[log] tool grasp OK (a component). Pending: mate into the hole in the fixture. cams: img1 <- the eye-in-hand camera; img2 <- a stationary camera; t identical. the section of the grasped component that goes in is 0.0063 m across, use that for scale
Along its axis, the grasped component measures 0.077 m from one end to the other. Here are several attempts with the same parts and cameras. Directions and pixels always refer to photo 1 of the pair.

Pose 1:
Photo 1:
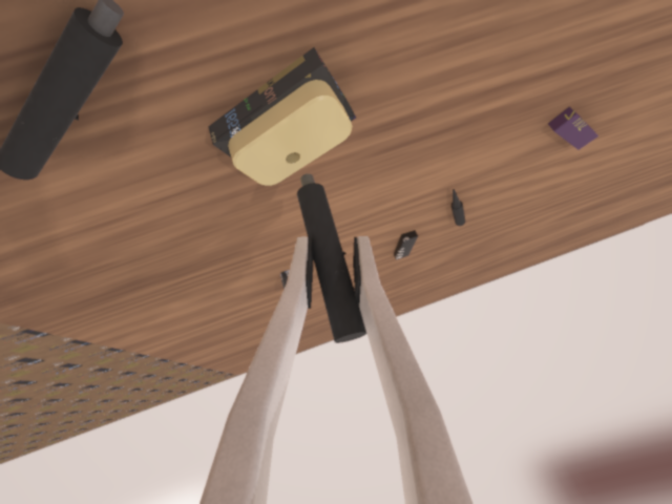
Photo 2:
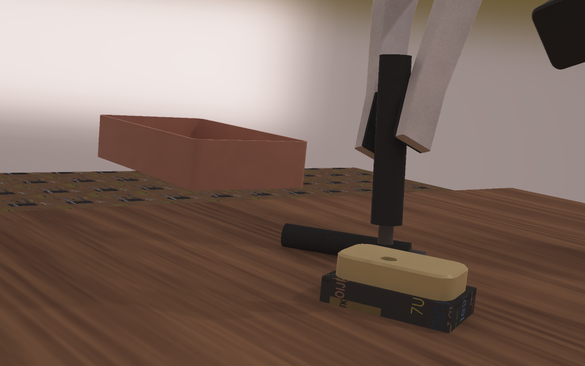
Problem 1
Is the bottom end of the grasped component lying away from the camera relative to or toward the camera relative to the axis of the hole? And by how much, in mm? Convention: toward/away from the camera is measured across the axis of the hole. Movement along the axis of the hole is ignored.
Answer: Away, 6.8 mm
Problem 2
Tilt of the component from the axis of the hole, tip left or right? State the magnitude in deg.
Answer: Right, 5°
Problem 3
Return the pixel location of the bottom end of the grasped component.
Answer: (306, 177)
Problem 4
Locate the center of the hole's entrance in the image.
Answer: (293, 158)
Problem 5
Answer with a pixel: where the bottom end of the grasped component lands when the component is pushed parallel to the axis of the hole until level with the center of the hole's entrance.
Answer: (301, 165)
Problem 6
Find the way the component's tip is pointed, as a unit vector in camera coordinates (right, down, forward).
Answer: [-0.25, -0.88, 0.41]

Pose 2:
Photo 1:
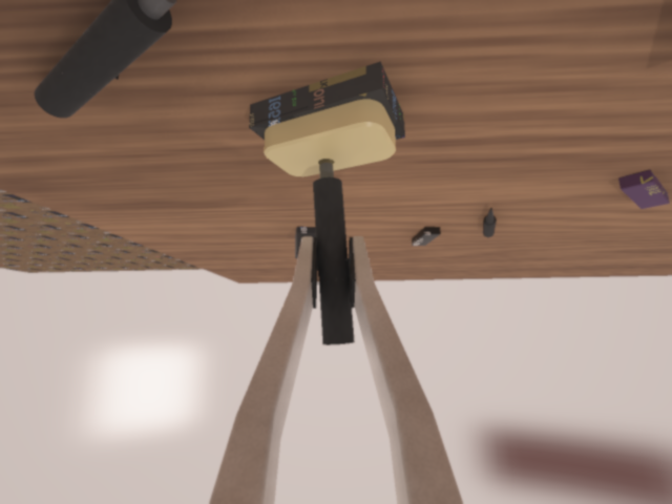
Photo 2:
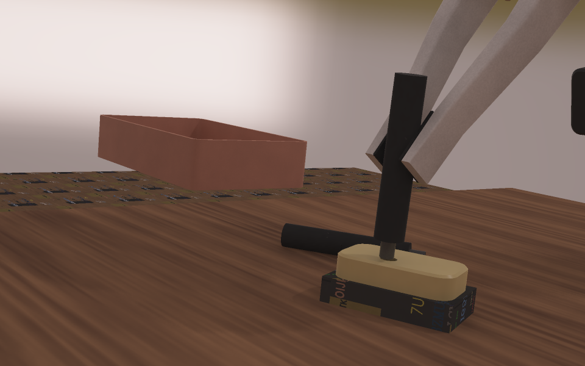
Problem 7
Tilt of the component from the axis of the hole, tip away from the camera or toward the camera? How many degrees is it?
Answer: Toward, 2°
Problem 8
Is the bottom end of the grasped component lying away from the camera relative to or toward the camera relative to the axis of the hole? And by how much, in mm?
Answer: Away, 1.4 mm
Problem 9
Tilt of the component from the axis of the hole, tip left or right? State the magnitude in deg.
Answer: Left, 3°
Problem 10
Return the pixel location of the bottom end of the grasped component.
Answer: (326, 165)
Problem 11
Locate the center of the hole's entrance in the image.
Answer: (326, 162)
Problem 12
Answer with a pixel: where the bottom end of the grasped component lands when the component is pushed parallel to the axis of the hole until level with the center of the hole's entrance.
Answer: (326, 163)
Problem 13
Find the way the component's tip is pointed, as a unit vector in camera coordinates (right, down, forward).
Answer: [-0.07, -0.98, 0.18]

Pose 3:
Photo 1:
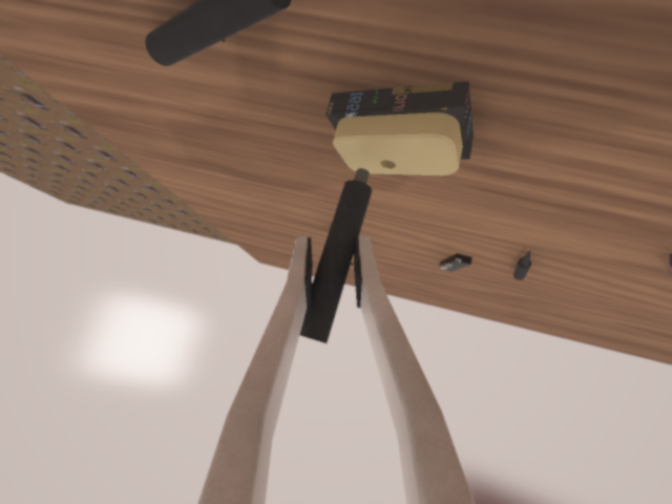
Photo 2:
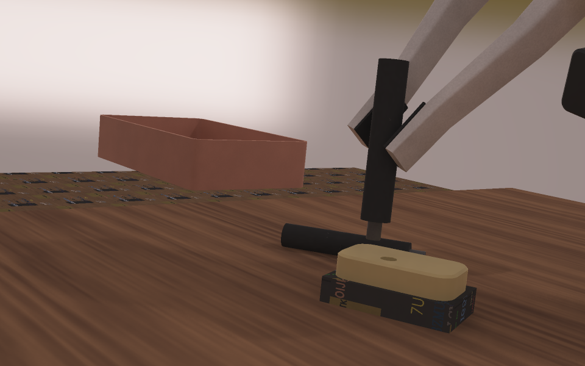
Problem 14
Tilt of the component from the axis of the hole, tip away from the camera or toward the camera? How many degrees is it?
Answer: Away, 3°
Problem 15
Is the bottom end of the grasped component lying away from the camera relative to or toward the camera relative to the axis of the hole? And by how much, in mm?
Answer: Away, 0.5 mm
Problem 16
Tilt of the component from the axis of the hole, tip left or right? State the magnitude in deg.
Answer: Right, 2°
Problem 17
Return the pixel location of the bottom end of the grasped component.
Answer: (363, 171)
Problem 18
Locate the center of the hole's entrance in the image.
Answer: (387, 164)
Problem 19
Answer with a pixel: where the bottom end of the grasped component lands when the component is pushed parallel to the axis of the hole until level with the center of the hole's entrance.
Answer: (366, 160)
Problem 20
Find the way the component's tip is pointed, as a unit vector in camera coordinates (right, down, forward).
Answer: [0.29, -0.92, 0.26]

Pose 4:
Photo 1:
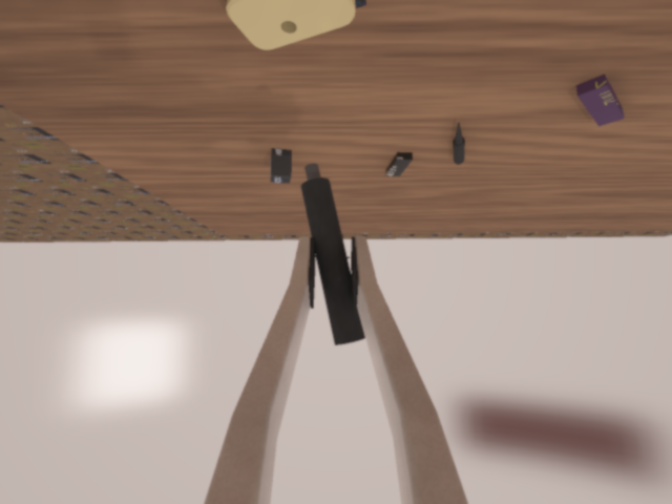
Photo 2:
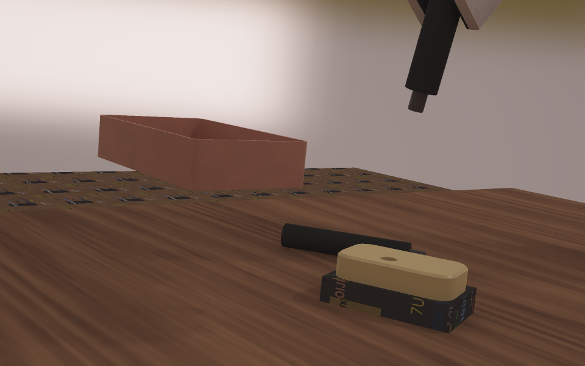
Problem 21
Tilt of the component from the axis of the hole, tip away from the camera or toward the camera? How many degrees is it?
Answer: Away, 2°
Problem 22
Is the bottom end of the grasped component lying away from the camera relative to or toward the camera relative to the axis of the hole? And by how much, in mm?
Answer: Away, 4.6 mm
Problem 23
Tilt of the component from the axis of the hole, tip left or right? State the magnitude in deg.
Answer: Left, 12°
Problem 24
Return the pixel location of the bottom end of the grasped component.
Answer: (311, 166)
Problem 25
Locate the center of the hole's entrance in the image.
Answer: (288, 27)
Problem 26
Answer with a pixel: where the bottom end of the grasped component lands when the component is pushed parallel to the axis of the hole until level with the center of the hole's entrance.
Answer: (311, 36)
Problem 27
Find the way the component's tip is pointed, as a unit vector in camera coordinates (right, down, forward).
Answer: [-0.22, -0.97, 0.15]

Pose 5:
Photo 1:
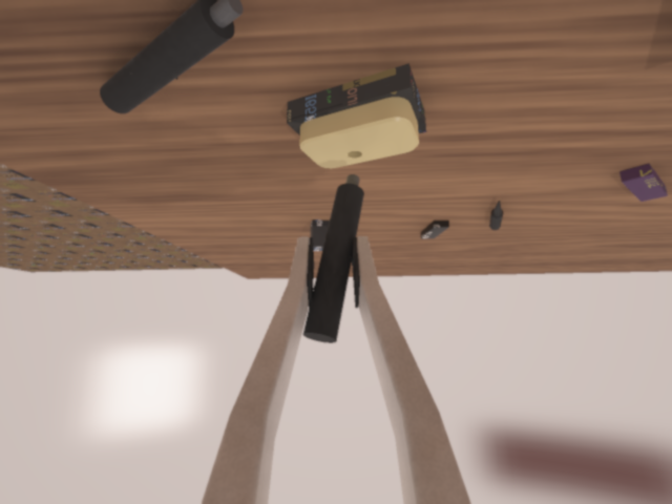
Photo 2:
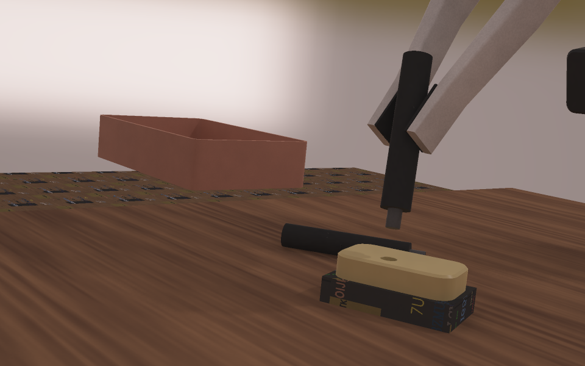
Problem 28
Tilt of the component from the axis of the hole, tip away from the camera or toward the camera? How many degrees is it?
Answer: Away, 15°
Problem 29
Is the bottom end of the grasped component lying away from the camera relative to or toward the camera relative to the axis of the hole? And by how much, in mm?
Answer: Toward, 1.3 mm
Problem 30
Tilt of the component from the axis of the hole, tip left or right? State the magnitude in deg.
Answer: Right, 11°
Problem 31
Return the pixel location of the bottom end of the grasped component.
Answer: (353, 178)
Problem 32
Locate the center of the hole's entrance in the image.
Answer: (354, 154)
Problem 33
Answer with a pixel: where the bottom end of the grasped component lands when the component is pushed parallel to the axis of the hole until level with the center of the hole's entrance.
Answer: (352, 153)
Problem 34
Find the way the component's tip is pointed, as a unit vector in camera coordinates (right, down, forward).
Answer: [0.19, -0.88, 0.45]
